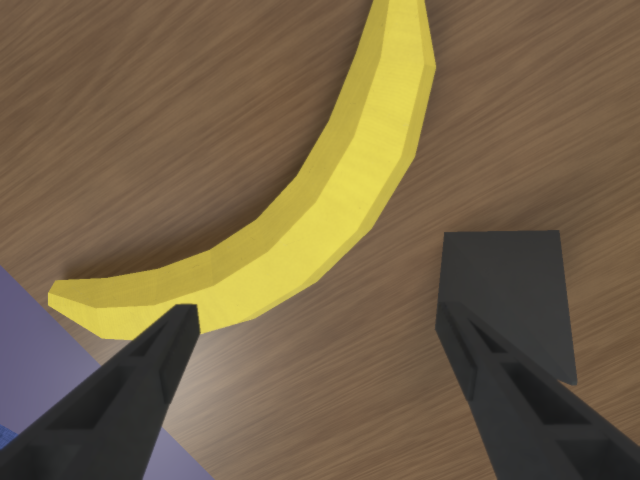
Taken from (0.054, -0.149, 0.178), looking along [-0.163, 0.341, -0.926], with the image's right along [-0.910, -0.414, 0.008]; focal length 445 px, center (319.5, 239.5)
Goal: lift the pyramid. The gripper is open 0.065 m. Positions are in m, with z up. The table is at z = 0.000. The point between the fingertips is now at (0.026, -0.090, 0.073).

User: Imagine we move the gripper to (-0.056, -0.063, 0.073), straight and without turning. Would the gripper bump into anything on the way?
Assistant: No

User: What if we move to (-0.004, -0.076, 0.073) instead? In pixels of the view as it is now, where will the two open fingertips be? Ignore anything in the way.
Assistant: (280, 390) and (500, 388)

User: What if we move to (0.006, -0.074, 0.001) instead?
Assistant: (270, 273) and (417, 272)
